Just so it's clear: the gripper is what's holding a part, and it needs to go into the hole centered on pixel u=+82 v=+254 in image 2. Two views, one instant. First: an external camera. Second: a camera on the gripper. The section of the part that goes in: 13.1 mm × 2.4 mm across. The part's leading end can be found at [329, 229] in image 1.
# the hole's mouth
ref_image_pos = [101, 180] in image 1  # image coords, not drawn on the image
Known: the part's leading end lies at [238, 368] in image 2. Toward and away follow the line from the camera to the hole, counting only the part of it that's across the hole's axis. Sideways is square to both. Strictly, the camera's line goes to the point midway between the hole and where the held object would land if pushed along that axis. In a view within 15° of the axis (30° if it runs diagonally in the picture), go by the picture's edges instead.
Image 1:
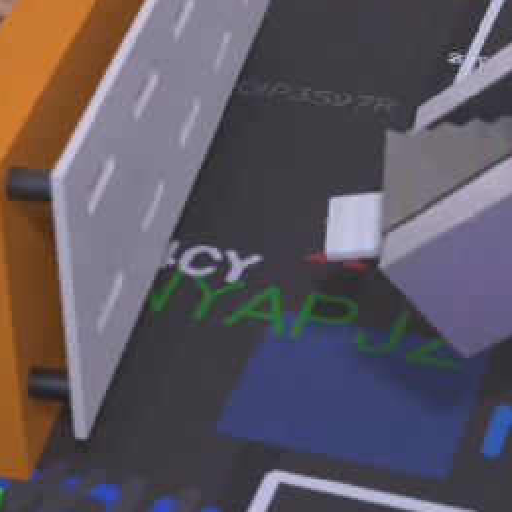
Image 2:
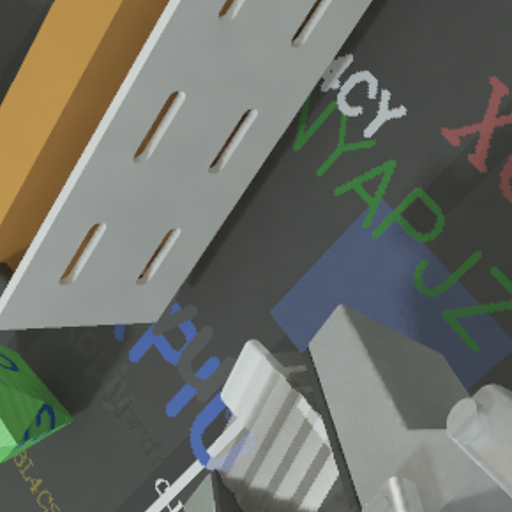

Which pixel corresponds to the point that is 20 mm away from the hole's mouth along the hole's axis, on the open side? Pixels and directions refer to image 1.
[225, 191]
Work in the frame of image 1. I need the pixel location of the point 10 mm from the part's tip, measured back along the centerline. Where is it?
[392, 222]
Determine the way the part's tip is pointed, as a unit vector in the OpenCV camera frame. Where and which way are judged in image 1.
[-0.96, 0.14, 0.25]
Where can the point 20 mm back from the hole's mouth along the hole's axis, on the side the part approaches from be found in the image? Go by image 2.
[145, 326]
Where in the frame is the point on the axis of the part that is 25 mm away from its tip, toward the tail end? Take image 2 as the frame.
[329, 470]
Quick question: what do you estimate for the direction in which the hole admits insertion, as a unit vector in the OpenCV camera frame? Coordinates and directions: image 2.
[-0.57, -0.65, 0.51]
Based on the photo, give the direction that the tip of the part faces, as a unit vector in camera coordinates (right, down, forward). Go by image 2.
[-0.48, -0.57, 0.66]
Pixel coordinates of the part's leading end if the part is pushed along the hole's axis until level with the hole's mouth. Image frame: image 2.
[119, 240]
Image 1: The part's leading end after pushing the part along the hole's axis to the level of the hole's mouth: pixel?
[111, 208]
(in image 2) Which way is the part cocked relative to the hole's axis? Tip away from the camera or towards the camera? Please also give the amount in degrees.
away, 11°
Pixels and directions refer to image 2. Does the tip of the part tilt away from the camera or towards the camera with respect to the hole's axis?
away
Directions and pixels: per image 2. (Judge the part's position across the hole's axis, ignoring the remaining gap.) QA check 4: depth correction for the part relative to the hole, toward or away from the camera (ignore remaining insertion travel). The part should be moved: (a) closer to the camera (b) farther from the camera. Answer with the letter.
a
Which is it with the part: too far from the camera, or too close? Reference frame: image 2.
Too far from the camera, 5.0 mm.
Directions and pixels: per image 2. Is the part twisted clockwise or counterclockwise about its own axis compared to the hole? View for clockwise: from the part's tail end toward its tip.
counterclockwise
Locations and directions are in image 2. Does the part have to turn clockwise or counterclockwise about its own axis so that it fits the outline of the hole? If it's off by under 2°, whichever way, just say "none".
clockwise
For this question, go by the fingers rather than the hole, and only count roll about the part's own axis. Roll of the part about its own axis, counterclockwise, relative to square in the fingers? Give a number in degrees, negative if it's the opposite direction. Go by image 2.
+9
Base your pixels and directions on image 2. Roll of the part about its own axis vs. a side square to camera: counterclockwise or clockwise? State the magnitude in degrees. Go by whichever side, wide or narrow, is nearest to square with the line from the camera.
counterclockwise, 36°
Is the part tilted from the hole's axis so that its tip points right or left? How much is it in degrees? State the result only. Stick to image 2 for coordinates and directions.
right, 1°
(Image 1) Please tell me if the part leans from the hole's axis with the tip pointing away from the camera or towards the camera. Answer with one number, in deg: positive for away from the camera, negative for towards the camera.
+2
